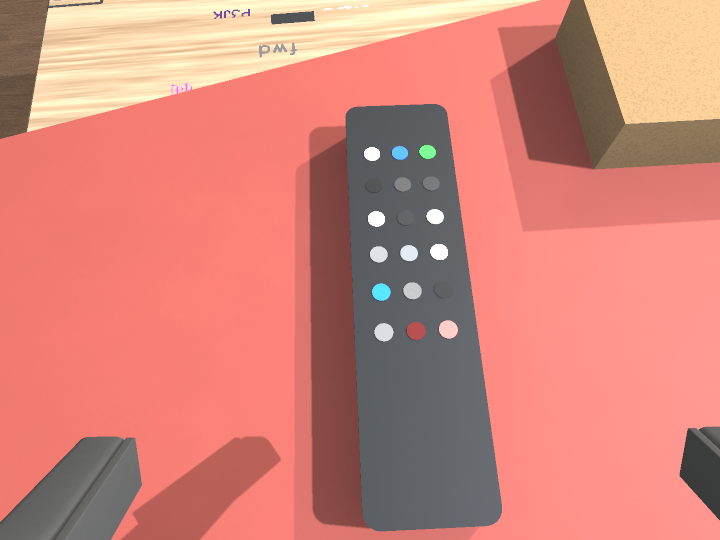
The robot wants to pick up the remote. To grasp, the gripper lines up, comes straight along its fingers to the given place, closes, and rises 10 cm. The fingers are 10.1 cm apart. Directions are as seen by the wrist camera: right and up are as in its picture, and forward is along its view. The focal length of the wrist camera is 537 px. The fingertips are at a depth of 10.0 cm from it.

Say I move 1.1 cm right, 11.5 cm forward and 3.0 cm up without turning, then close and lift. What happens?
It's held firmly, and lifts cleanly.

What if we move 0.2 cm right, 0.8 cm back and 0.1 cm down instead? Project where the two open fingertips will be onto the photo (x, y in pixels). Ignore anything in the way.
[130, 480] and [718, 469]
